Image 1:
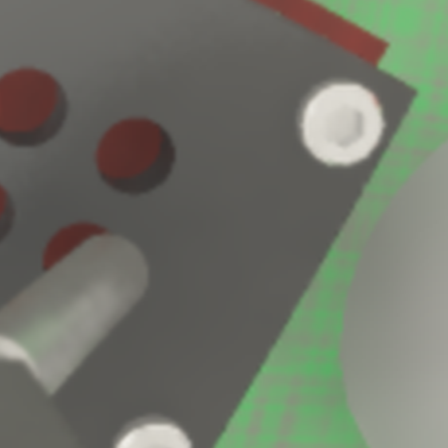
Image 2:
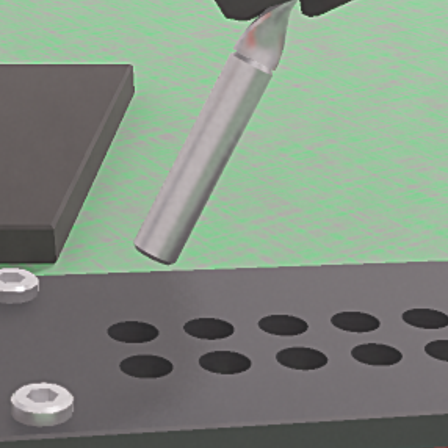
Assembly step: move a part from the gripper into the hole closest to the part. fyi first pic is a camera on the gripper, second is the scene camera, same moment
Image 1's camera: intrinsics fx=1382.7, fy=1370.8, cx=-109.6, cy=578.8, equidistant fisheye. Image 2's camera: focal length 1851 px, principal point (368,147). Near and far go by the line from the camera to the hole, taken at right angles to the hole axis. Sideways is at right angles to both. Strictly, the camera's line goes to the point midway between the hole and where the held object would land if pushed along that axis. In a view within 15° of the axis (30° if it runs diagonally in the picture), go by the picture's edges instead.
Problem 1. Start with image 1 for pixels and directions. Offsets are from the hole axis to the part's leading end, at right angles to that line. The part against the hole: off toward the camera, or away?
toward the camera

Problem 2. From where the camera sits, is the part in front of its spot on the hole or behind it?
in front

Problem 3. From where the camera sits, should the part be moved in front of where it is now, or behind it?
behind

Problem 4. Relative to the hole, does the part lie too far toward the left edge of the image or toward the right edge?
It lies too far toward the right edge.

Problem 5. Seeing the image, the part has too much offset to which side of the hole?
The right

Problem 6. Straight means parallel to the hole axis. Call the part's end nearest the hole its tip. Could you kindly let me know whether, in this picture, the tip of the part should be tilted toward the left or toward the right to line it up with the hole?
The tip should be tilted toward the left.

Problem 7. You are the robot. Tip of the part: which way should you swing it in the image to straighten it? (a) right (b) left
b

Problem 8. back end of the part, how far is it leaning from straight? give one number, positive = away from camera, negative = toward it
-18°

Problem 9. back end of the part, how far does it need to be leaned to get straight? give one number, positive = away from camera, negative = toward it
+18°

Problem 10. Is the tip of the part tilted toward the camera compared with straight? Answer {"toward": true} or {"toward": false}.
{"toward": false}
